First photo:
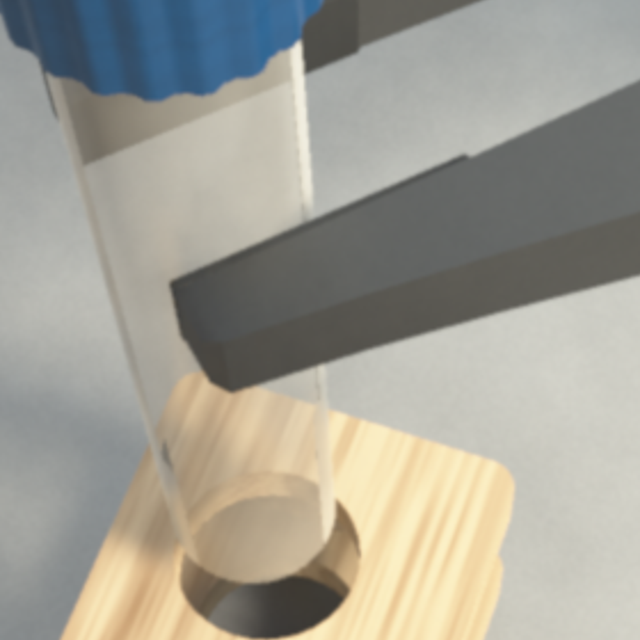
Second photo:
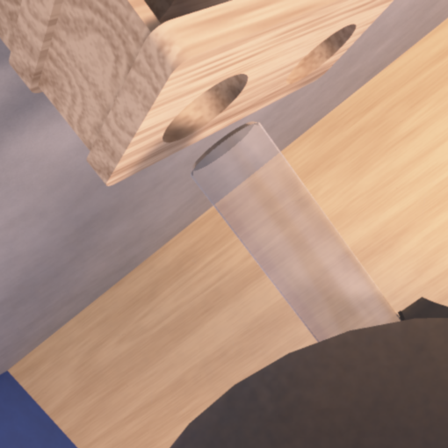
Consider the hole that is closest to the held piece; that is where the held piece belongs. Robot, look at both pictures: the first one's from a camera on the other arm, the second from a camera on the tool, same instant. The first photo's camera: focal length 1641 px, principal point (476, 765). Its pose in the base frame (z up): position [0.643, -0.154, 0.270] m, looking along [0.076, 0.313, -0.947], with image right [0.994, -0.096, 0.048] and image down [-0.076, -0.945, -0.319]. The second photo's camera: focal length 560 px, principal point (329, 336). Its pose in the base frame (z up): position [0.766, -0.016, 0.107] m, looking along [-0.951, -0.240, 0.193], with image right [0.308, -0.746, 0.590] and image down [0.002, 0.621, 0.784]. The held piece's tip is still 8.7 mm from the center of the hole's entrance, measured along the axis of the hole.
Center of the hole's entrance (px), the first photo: (267, 554)
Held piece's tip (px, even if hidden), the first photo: (254, 512)
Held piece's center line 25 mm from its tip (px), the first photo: (235, 408)
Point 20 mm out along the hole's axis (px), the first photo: (255, 480)
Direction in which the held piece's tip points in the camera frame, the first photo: [-0.05, 0.32, 0.95]
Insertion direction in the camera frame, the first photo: [-0.05, 0.32, 0.95]
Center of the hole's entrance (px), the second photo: (205, 109)
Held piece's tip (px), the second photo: (223, 146)
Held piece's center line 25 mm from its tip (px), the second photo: (287, 233)
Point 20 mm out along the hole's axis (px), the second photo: (258, 181)
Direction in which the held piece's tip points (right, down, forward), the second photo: [-0.59, -0.78, -0.19]
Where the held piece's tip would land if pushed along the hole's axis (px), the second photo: (199, 114)
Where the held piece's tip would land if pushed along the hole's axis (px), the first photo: (259, 542)
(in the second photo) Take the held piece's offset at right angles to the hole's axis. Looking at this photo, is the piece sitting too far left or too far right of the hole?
It's sitting too far left.
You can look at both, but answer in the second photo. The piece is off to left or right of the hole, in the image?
Left
